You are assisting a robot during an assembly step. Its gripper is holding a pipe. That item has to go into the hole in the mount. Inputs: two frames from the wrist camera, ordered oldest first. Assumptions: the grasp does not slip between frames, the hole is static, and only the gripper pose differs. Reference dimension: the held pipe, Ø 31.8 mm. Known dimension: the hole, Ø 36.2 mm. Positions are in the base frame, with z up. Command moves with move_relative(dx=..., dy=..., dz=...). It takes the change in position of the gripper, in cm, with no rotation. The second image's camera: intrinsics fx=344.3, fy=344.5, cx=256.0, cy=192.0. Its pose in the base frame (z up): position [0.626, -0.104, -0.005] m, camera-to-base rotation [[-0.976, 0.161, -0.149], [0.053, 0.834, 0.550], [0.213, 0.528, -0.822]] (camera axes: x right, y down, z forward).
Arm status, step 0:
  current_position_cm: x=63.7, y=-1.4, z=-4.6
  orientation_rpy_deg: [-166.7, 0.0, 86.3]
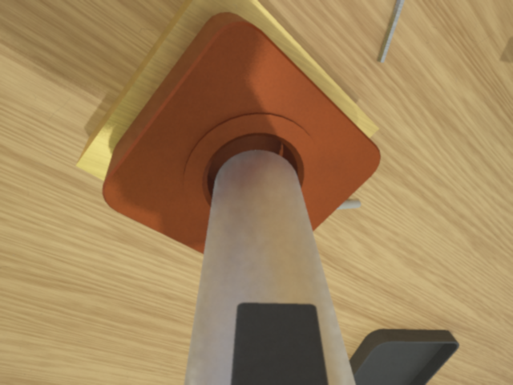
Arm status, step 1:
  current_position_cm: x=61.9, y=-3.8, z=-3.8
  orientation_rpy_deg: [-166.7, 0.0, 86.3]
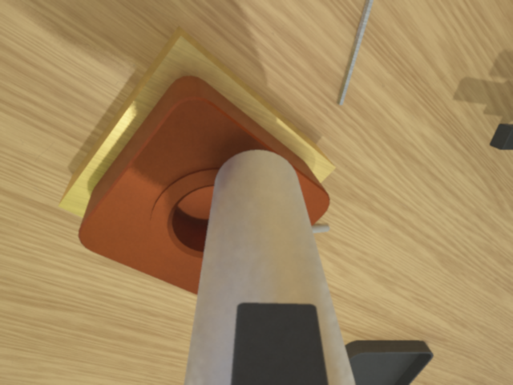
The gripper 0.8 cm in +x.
move_relative(dx=0.8, dy=0.0, dz=0.0)

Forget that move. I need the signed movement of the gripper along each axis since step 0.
x=-1.8, y=-2.4, z=0.8

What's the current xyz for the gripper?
x=61.9, y=-3.8, z=-3.8
